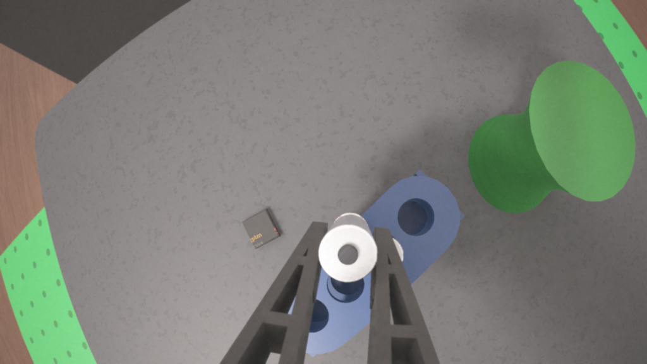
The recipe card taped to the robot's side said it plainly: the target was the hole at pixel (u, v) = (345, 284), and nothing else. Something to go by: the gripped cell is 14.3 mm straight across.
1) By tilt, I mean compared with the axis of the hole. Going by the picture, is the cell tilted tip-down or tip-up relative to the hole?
tip-up
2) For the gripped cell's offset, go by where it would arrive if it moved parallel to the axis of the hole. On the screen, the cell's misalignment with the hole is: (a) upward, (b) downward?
(a) upward
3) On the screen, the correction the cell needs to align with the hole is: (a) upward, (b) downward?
(b) downward
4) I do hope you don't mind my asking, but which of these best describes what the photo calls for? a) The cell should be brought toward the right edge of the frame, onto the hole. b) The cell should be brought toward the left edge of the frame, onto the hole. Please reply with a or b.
b
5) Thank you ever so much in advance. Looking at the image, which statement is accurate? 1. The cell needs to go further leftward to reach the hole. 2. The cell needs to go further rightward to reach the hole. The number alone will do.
1
